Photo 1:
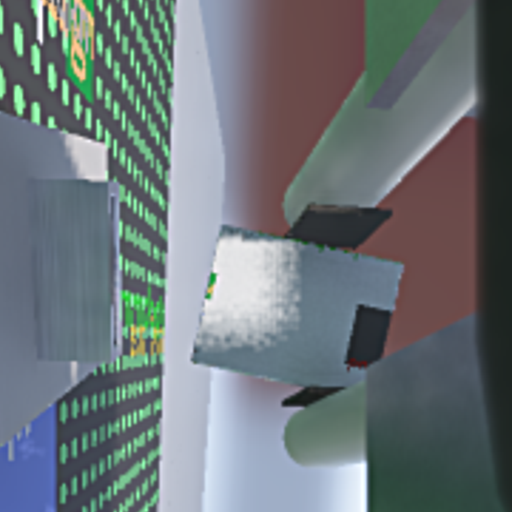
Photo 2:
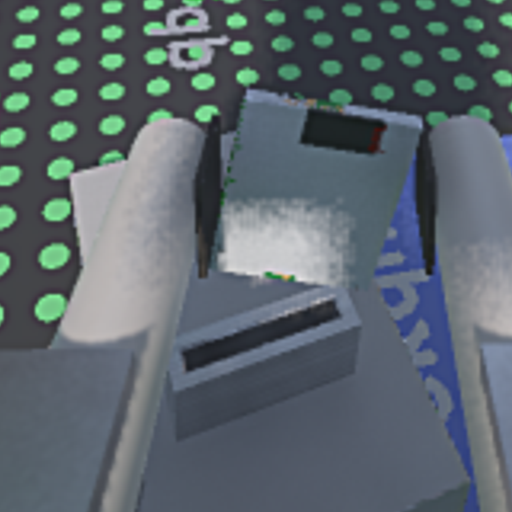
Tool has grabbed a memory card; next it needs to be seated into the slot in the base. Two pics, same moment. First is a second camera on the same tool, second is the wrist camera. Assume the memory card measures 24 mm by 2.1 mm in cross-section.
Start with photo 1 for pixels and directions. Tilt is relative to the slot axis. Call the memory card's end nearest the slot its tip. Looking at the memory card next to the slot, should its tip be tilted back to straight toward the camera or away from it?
Its tip should be tilted back away from the camera.

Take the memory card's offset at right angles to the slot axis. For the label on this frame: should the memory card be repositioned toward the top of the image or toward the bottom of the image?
Top

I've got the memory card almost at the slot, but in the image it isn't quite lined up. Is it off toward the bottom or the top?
bottom

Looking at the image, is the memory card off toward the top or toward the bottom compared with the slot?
It's off toward the bottom of the image.

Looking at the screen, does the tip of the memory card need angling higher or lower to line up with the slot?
Lower

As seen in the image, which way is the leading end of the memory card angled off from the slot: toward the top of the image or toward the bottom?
top

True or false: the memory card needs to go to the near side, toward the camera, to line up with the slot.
False

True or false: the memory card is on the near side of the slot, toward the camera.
True

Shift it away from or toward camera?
Away
